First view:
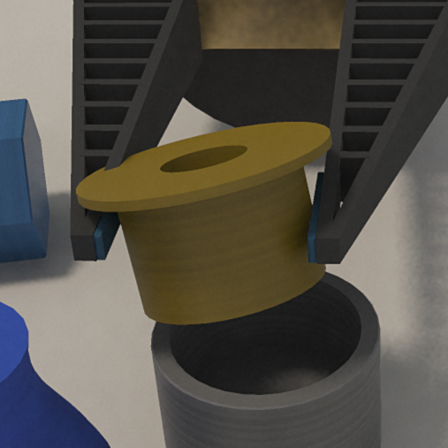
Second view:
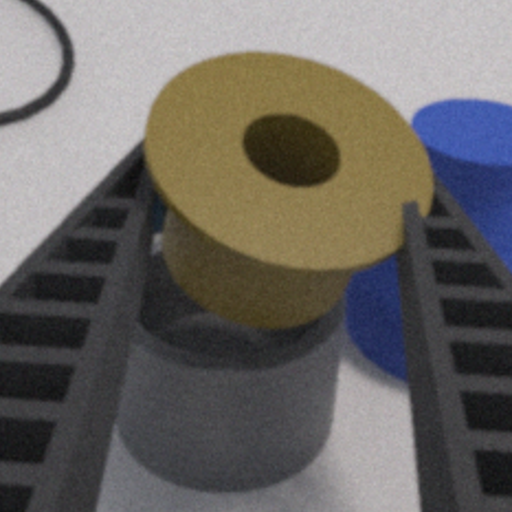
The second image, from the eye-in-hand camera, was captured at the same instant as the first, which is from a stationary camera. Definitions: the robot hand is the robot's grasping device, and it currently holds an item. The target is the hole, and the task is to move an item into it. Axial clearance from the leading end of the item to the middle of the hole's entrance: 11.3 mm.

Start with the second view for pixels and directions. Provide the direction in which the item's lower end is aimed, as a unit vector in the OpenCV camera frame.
[-0.21, 0.65, 0.73]

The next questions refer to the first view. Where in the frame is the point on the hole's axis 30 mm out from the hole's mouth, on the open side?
[256, 209]

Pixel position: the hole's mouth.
[265, 329]

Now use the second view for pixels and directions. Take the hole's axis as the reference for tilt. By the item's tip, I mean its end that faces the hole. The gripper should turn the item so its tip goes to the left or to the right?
So the tip goes to the right.

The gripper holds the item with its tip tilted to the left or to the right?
The tip is tilted to the left.

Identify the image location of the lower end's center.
[257, 245]

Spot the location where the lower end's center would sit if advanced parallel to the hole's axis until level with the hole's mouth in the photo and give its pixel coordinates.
[255, 292]

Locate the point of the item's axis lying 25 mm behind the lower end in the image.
[288, 158]

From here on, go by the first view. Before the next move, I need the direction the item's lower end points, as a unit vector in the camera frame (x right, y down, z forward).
[0.21, 0.95, 0.25]

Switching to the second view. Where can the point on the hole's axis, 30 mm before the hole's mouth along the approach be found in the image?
[231, 160]

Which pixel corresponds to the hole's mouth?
[227, 290]

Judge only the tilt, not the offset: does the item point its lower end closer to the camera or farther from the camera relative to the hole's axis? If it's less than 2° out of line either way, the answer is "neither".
farther

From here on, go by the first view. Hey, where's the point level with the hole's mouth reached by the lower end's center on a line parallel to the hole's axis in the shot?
[239, 329]

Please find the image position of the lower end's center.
[235, 286]

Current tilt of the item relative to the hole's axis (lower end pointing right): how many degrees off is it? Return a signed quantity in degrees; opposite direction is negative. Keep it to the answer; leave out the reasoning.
+8

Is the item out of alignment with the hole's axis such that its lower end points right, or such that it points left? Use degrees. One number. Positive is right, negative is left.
+8
